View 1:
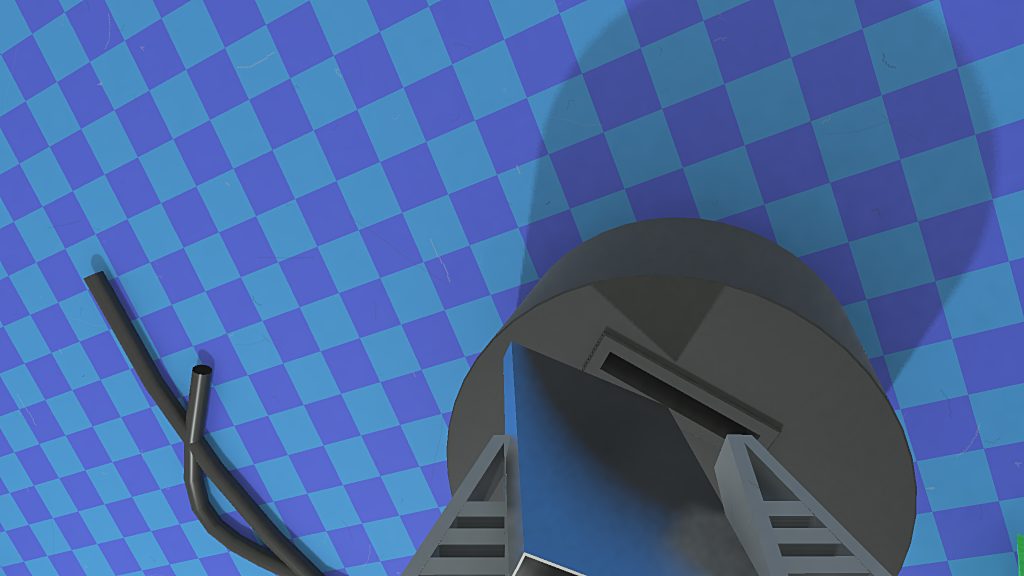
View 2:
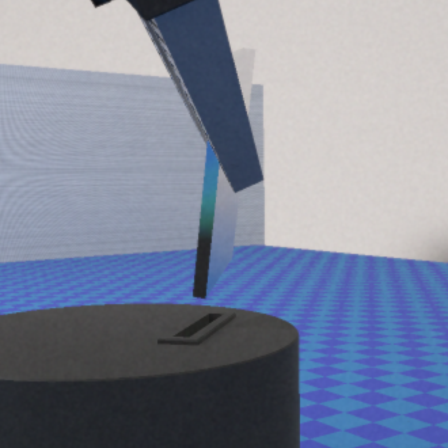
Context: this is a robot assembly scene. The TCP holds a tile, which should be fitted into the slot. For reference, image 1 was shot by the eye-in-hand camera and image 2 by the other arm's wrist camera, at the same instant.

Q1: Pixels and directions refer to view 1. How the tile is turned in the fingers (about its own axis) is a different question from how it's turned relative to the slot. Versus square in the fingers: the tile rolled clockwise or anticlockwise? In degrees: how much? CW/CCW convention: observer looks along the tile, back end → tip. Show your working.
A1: Across its tip, its midline runs from (507, 349) to (662, 414)
Square in the fingers, that would run from (499, 382) to (672, 382)
So it's rolled about 23° clockwise
=> Clockwise, 23°
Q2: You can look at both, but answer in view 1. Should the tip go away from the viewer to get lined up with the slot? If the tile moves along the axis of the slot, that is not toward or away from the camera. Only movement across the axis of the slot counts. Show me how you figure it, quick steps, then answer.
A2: View 1: tip at (586, 382), slot at (678, 401)
View 2: tip at (213, 276), slot at (200, 324)
Let g be the gap along the axis, d the offset away from view 1's camera, and s the offset to the right in view 1
s ≈ -19.0 mm
In view 1 it looks -1.1 mm out along the axis: 0.45 g + 0.89 d + 0.12 s = -1.1
In view 2 it looks 14.3 mm out along the axis: 0.98 g - 0.18 s = 14.3
Solving: g = 11.1 mm, d = -4.3 mm
=> Yes
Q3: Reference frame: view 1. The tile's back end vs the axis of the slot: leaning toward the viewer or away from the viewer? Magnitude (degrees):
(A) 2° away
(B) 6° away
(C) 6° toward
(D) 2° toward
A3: C
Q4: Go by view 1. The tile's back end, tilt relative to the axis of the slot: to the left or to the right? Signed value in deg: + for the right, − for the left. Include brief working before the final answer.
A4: Tip at (586, 382)
50 mm back along its center line: (633, 529)
If it were straight, that would be at (521, 539)
The difference has a component of 106.4 px to the right
At about 7.69 px/mm, that's 106.4 / 7.69 = 13.8 mm
Its back end leans asin(13.8 / 50) = 16° that way, so its tip points to the left
=> 16
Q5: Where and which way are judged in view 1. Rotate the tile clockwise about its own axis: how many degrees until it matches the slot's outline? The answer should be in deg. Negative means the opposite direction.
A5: 2
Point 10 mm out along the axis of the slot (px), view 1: (676, 424)
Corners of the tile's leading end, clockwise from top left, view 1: (511, 340), (667, 405), (658, 422), (503, 358)
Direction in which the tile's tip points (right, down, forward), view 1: [-0.02, -0.25, 0.97]
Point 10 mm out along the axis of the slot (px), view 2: (199, 288)
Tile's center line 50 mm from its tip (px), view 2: (230, 114)
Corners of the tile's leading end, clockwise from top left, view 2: (220, 256), (232, 258), (205, 299), (192, 297)
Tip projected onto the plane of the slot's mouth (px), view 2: (214, 312)
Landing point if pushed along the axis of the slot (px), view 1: (595, 360)
